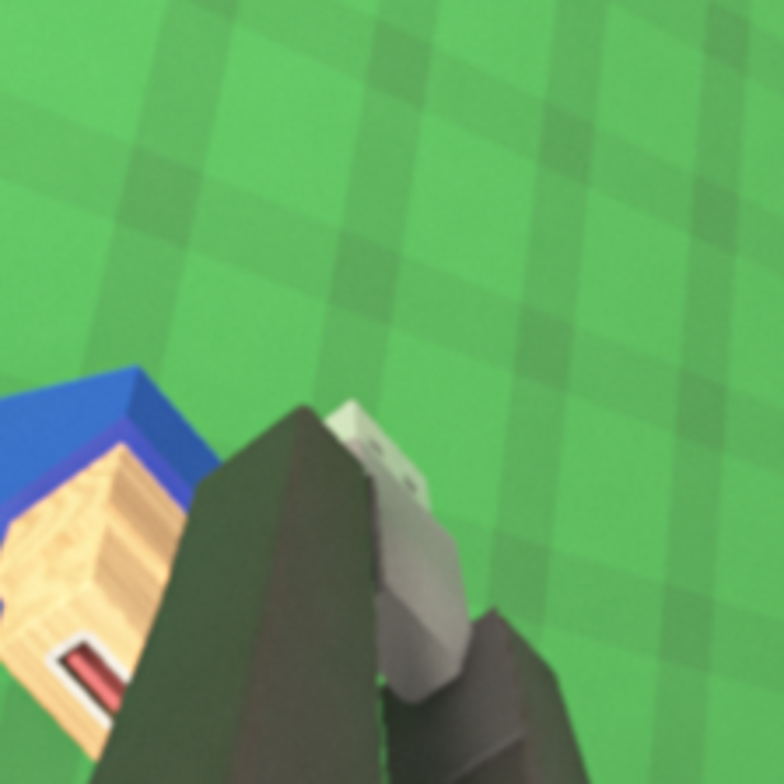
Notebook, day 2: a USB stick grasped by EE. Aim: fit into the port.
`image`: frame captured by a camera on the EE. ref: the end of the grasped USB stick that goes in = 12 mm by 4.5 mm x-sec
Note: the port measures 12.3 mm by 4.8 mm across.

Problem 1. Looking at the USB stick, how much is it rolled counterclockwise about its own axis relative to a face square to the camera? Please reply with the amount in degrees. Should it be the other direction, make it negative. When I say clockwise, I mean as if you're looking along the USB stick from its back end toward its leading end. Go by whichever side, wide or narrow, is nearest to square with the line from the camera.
35
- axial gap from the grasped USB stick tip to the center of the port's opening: 5.7 mm
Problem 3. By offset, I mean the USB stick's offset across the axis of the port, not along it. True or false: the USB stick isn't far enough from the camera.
True
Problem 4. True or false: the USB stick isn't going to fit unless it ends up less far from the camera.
False
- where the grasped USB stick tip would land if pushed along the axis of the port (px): (371, 426)
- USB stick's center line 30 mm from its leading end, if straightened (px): (387, 619)
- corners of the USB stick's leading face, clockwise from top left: (319, 423), (352, 398), (427, 479), (393, 504)
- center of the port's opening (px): (103, 686)
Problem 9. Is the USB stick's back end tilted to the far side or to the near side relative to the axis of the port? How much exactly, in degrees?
0°
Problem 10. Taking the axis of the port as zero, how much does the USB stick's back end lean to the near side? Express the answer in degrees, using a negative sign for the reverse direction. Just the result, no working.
0
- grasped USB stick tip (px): (373, 451)
